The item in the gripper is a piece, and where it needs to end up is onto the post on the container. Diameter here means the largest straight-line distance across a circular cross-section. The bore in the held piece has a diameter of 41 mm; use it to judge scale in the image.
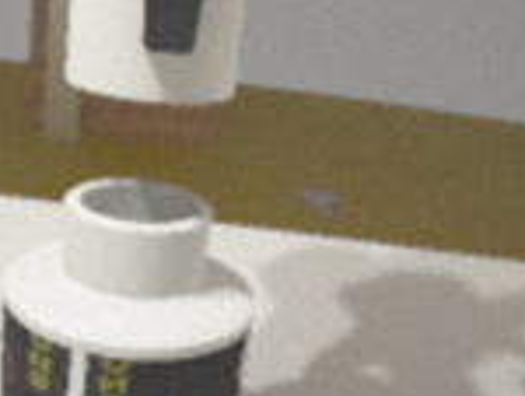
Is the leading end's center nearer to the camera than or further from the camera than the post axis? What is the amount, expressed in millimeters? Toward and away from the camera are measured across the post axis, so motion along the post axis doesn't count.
Unclear from this view: somewhere between 3 mm nearer and 10 mm further. I'd look again from closer, or from another side.
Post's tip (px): [139, 202]
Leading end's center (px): [150, 84]
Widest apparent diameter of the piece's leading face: 167 px
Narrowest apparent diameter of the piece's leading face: 30 px
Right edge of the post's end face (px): [209, 209]
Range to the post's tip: 21.3 cm
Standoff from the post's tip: 32 mm
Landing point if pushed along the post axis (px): [139, 202]
